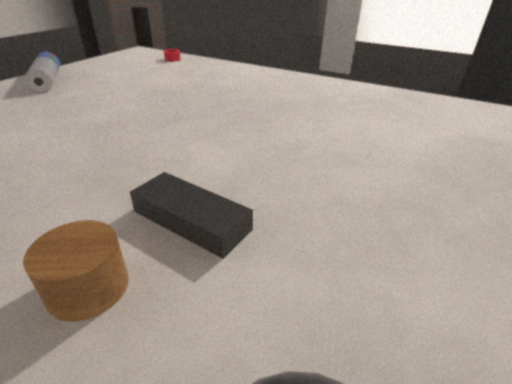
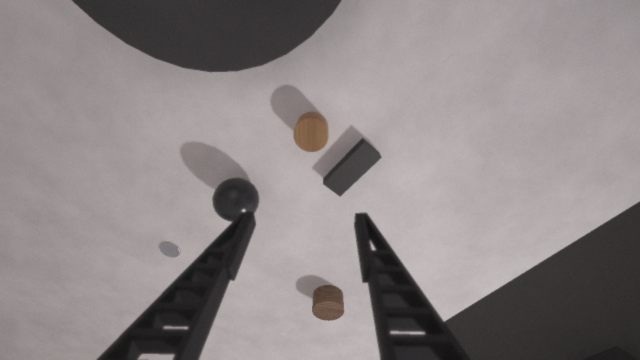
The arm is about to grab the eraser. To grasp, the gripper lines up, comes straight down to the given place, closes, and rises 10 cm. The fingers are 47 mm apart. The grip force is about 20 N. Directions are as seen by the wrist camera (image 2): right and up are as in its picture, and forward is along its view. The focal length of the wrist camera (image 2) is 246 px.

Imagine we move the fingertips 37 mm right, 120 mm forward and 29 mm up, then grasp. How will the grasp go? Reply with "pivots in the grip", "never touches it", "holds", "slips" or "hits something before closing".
holds

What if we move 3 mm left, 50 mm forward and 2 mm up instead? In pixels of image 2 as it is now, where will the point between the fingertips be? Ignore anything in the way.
(304, 203)

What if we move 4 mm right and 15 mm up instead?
(312, 187)
